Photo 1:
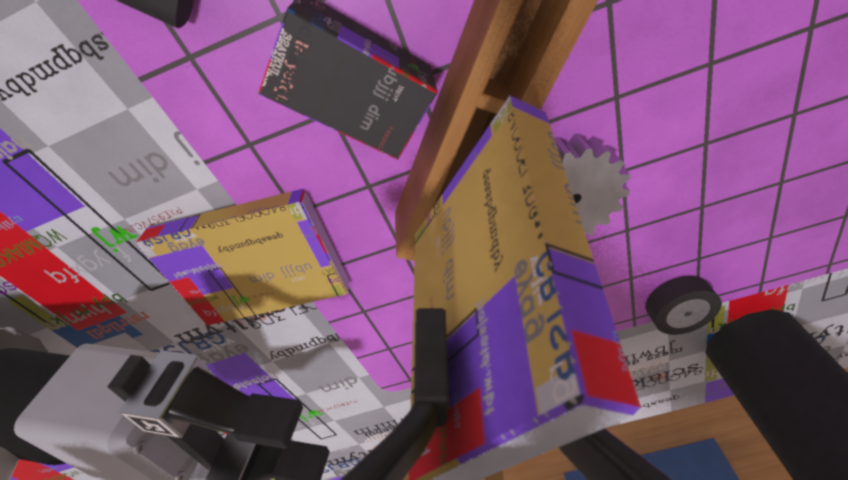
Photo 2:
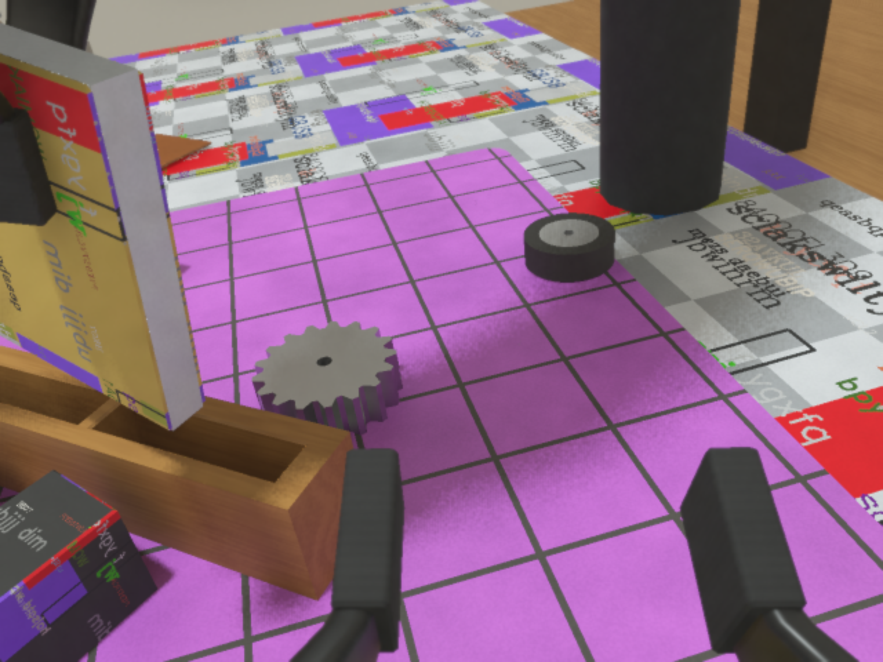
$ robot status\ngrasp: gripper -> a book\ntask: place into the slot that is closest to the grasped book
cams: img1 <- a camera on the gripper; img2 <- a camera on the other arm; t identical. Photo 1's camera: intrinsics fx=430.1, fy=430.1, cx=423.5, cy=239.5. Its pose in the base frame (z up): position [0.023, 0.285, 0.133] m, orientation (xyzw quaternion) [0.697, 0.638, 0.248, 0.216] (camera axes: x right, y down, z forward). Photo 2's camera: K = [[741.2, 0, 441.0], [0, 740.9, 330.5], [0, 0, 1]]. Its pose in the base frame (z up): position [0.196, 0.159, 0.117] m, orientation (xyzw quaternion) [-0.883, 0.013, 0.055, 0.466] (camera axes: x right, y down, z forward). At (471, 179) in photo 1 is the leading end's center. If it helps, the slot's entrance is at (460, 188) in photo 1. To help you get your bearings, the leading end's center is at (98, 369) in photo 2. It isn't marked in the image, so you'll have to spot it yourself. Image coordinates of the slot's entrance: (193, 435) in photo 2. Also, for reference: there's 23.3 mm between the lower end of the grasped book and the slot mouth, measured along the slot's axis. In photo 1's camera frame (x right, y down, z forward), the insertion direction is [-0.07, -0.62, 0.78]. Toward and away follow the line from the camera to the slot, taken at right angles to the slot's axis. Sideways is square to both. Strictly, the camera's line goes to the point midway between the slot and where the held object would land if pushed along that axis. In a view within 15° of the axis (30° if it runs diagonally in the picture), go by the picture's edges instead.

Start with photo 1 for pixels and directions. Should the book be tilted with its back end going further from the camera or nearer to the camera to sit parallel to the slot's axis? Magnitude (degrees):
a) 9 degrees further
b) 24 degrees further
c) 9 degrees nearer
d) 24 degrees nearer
c

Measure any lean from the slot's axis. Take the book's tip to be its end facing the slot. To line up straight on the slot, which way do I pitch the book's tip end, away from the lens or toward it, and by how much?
Away from the lens, 9°

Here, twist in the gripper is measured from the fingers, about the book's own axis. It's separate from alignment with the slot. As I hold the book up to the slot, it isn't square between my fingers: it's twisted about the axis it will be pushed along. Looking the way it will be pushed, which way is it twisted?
Clockwise

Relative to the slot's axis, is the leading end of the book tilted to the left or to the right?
Right

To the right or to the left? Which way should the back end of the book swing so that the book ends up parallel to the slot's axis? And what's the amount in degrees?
Right, 7 degrees

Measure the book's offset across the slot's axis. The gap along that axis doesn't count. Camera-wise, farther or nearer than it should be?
Nearer

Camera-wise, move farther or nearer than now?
Farther

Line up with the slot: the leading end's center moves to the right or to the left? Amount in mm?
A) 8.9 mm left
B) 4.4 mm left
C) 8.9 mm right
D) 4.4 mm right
B

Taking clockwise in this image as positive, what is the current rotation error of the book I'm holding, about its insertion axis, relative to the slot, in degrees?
+5°

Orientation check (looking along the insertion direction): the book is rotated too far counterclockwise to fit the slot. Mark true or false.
False

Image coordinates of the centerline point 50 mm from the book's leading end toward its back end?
(484, 317)

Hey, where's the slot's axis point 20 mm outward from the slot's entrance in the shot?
(468, 218)

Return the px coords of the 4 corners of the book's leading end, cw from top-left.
(511, 96), (541, 110), (442, 239), (418, 232)

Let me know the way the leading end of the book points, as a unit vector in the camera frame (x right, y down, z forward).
[0.01, -0.75, 0.66]

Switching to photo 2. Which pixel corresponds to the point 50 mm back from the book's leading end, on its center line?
(43, 191)

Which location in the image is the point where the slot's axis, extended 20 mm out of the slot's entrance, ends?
(169, 375)

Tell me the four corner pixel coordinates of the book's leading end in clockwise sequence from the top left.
(3, 335), (35, 316), (201, 405), (171, 429)

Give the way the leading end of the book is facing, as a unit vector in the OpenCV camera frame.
[-0.07, 0.77, 0.64]

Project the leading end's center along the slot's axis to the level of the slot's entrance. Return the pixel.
(130, 438)

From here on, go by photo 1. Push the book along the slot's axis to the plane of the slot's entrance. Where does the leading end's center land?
(461, 146)
